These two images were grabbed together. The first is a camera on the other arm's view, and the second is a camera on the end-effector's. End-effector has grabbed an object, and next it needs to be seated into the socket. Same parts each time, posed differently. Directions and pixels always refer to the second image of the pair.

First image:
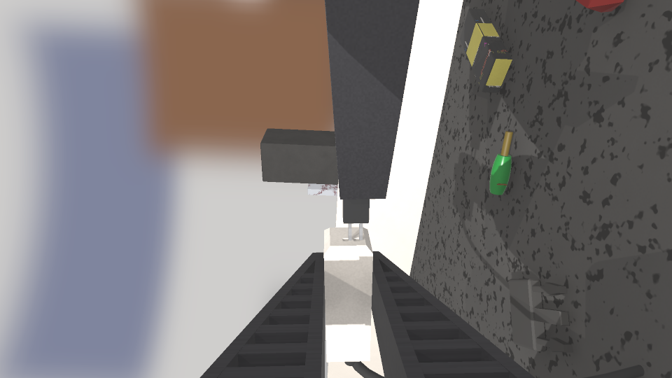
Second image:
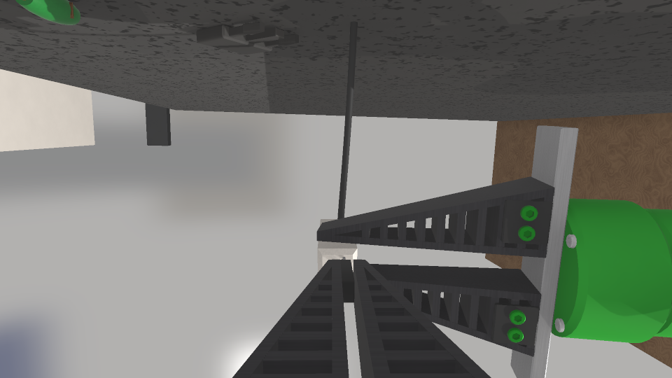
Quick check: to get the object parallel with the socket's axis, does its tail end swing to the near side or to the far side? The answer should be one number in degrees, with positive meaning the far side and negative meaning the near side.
0

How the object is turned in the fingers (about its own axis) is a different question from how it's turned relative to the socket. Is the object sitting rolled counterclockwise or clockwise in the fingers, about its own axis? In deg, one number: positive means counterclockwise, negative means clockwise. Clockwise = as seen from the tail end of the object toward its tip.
0

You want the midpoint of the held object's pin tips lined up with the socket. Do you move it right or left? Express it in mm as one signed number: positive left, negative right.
0

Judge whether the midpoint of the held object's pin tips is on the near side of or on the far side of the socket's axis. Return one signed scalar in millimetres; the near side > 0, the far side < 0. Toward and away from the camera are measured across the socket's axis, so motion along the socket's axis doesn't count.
1

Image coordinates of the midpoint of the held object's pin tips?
(343, 262)

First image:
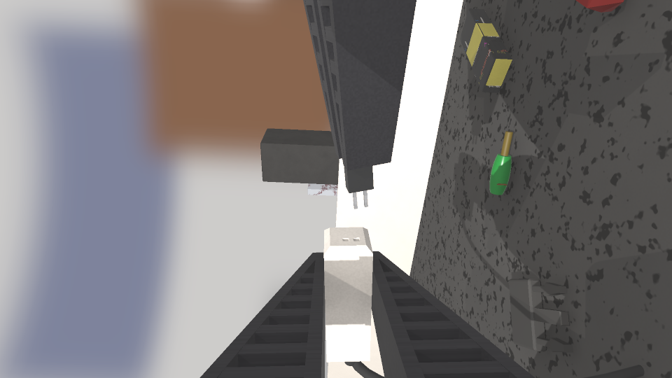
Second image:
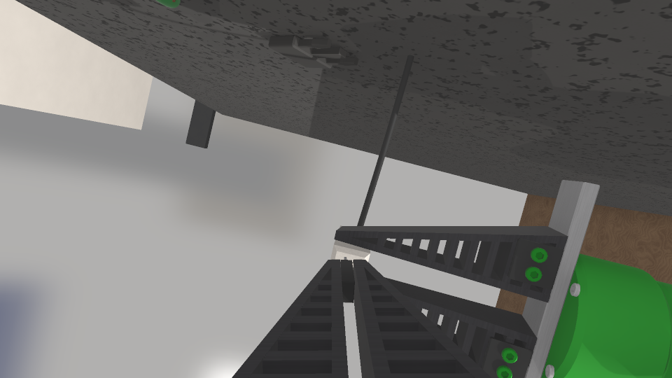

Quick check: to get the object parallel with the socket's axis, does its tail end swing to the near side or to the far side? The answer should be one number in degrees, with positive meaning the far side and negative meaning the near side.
-5

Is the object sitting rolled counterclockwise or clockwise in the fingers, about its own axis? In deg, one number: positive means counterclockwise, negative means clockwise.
-3

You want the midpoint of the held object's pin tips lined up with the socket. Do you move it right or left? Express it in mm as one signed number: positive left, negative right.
-4

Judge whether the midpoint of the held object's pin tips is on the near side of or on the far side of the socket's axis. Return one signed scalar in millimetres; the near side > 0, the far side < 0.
4

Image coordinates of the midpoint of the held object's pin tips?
(344, 262)

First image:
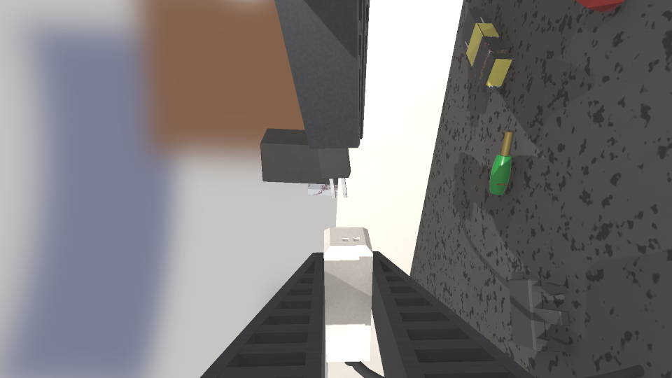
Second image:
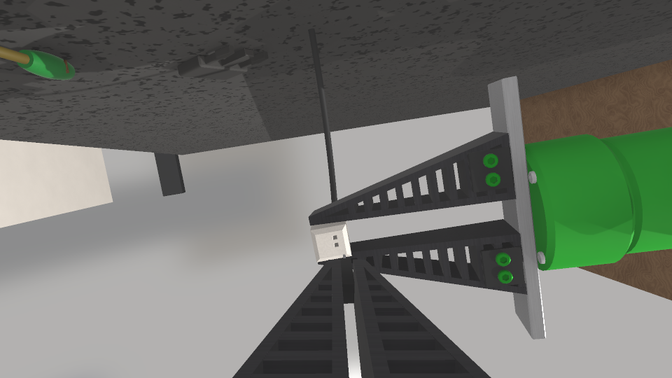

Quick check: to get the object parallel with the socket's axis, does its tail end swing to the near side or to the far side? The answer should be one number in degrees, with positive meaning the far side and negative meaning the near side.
-7

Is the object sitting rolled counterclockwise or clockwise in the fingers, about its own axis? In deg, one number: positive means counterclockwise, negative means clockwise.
0

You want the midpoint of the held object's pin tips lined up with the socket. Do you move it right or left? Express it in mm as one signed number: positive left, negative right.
3

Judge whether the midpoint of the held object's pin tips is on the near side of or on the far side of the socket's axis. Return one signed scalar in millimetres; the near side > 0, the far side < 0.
-3

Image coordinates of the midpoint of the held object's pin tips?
(344, 259)

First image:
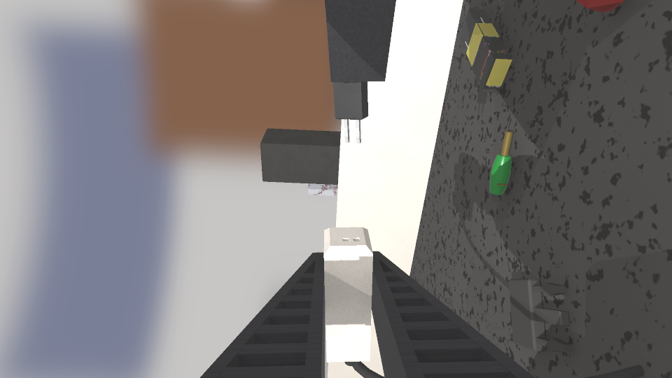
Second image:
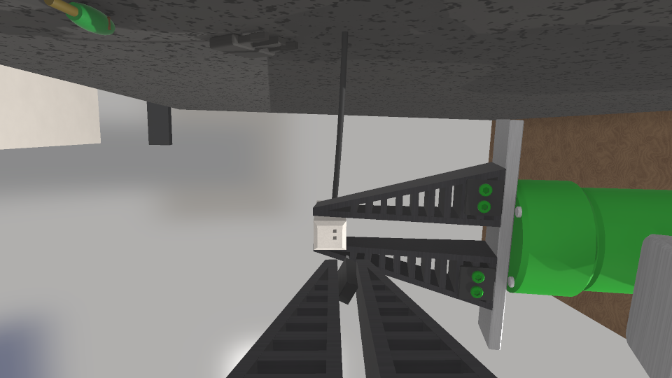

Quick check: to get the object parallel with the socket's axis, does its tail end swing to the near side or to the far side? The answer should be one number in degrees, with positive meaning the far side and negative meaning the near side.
-3

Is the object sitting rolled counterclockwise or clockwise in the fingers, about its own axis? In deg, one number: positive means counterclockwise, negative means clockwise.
-27

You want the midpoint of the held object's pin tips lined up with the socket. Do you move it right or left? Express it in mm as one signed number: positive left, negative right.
4

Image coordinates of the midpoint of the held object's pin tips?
(345, 260)
